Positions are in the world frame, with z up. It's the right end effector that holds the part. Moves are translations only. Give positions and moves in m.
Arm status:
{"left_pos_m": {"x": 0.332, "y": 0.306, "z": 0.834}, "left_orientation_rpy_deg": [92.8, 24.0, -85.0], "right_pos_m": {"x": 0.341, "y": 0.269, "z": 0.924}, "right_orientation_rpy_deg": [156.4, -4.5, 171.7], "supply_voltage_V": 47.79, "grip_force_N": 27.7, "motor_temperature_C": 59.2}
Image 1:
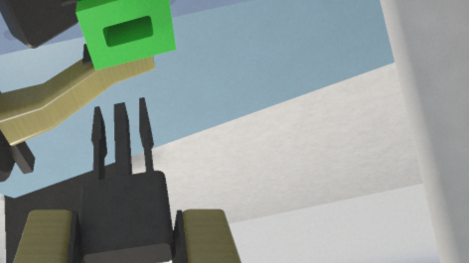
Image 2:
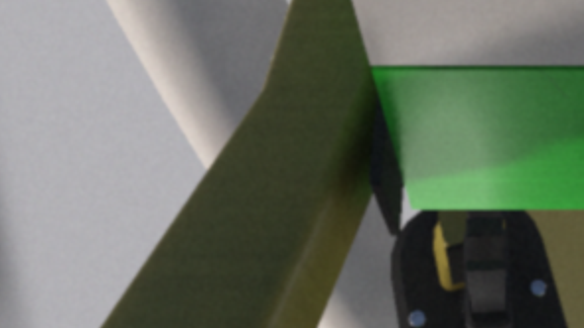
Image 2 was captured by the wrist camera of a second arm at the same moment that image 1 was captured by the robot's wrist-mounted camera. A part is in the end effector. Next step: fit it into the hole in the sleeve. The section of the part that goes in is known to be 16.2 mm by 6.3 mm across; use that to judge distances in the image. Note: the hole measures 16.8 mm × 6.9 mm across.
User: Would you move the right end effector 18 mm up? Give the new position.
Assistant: {"x": 0.341, "y": 0.269, "z": 0.942}
